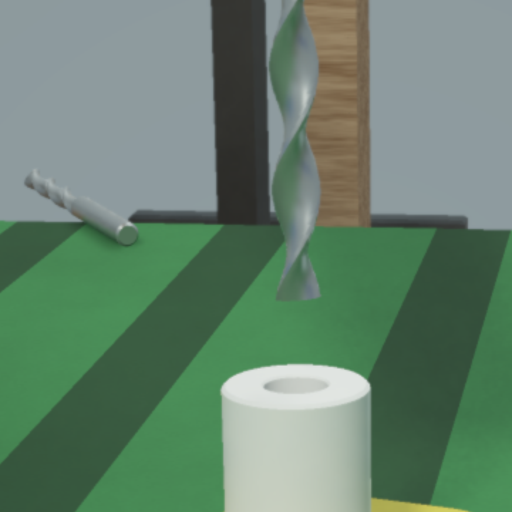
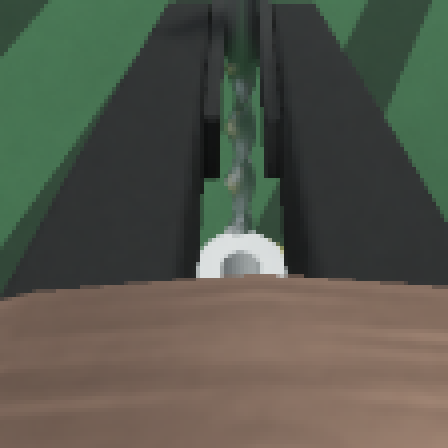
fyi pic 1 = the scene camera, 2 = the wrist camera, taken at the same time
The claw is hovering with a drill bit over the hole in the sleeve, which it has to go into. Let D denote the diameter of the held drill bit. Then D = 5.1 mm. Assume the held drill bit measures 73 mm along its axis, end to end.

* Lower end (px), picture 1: (298, 297)
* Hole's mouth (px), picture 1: (295, 384)
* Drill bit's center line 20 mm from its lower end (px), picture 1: (294, 107)
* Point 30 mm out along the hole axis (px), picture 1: (290, 102)
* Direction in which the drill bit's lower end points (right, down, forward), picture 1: [0.01, 0.95, 0.30]
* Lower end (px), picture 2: (239, 229)
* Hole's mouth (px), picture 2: (240, 268)
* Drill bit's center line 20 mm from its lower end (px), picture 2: (240, 148)
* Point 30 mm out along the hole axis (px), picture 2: (241, 150)
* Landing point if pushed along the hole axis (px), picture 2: (239, 265)
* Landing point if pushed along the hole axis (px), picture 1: (299, 385)
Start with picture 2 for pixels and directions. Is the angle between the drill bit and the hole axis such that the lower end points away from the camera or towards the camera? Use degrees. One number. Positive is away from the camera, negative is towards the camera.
0
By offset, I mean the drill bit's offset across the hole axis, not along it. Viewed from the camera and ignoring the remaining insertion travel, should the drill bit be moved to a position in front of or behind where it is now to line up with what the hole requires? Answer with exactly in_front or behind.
in_front
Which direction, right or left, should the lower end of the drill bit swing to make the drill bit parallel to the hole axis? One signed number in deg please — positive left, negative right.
0
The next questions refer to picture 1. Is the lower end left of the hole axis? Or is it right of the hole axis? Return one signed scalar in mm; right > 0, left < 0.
0
